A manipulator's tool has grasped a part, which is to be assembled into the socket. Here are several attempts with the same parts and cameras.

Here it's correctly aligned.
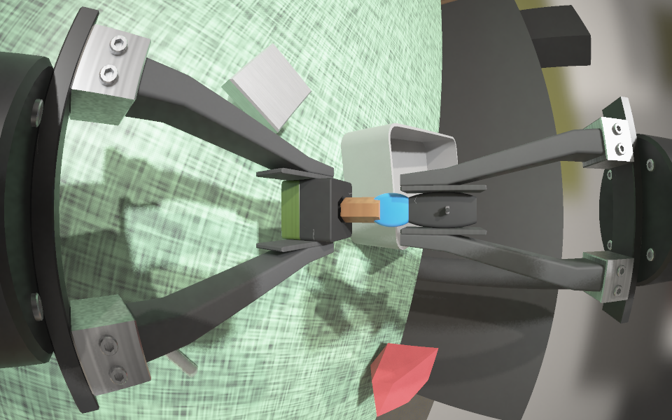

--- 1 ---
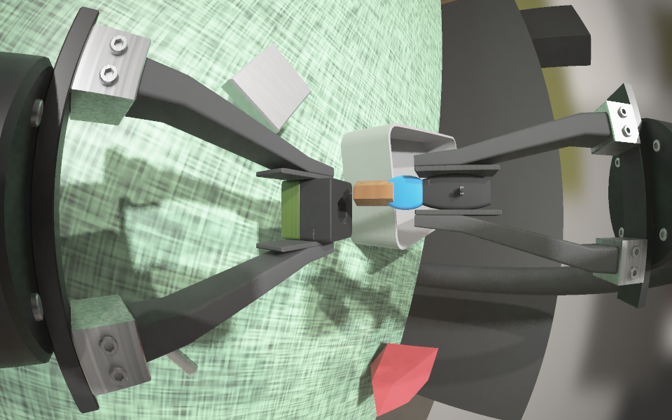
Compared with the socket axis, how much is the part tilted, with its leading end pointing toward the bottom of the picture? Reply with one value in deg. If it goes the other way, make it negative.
0.0
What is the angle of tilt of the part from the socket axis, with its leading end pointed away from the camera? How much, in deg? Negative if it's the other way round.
0.0
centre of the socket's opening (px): (342, 209)
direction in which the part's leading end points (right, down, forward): [-0.91, 0.00, 0.40]
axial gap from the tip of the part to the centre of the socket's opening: 6.6 mm

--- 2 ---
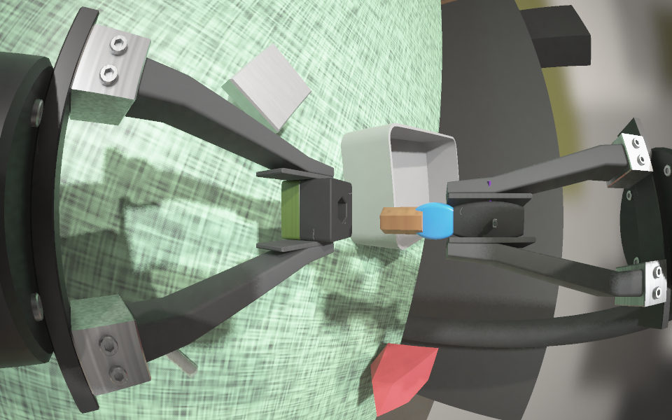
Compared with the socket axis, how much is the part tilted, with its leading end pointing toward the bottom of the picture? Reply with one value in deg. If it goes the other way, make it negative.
0.2
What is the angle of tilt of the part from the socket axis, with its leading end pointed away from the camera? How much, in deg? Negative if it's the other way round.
4.8
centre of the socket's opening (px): (342, 209)
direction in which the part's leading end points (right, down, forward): [-0.88, 0.00, 0.48]
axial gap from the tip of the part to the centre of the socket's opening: 18.8 mm

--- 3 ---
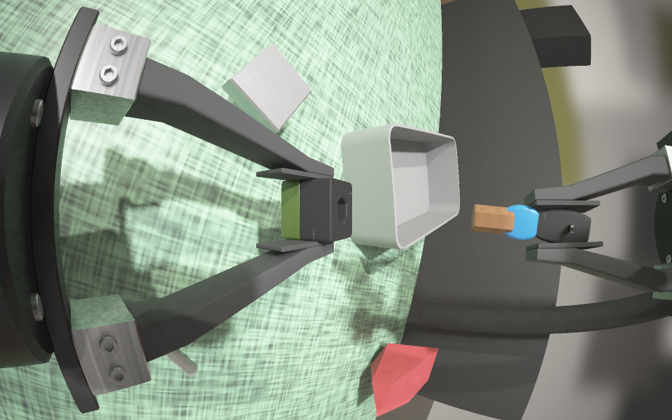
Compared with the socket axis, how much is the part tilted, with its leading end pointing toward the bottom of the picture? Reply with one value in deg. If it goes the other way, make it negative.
-5.3
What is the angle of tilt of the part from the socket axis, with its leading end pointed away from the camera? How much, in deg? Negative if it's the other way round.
-0.3
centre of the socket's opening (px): (342, 209)
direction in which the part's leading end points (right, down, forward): [-0.91, -0.09, 0.40]
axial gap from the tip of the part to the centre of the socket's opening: 55.2 mm

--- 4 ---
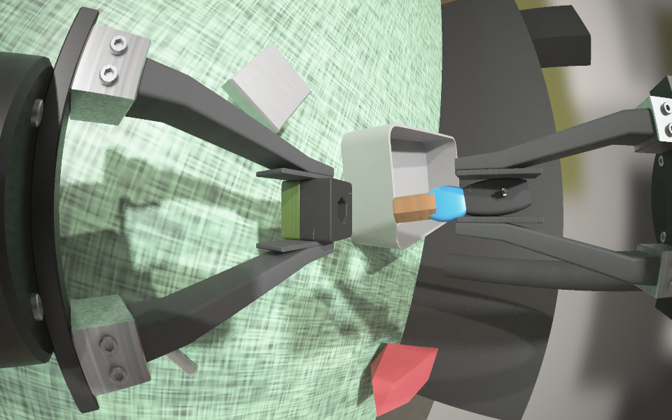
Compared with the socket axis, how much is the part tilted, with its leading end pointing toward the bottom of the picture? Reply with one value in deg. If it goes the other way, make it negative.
7.0
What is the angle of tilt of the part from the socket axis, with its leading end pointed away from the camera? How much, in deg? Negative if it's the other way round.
-1.5
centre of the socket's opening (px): (342, 209)
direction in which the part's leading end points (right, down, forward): [-0.92, 0.12, 0.38]
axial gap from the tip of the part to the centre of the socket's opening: 23.4 mm
